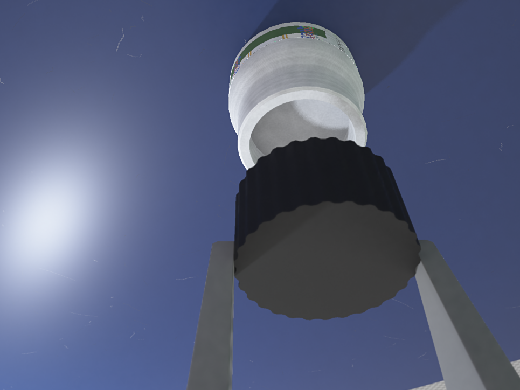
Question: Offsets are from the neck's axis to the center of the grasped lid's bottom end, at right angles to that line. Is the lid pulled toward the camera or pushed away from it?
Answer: pushed
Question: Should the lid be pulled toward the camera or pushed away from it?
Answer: pulled
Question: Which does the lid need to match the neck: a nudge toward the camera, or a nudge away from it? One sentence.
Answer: It needs a nudge toward the camera.
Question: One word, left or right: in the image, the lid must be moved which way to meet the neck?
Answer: left
